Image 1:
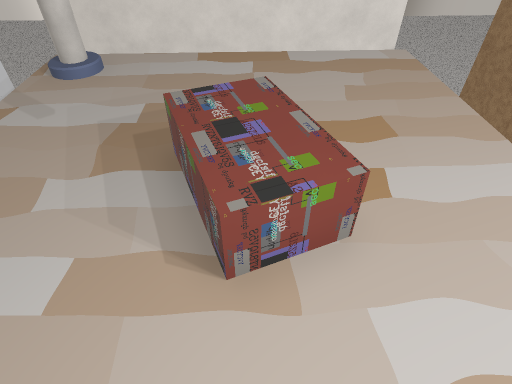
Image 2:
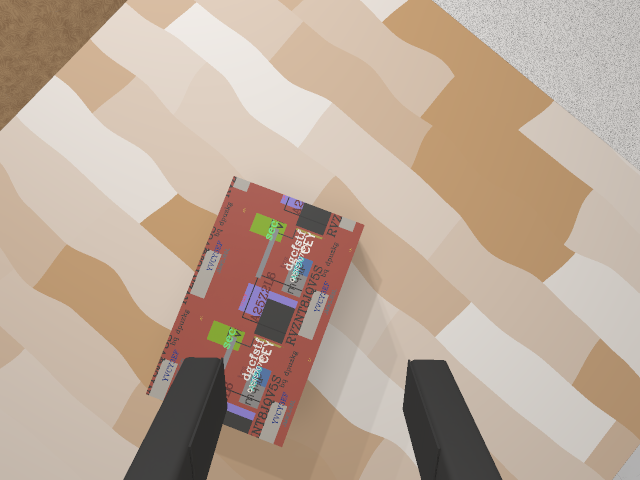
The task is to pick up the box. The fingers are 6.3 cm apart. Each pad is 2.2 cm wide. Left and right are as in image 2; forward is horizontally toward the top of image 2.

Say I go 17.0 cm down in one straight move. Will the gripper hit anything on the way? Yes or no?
No
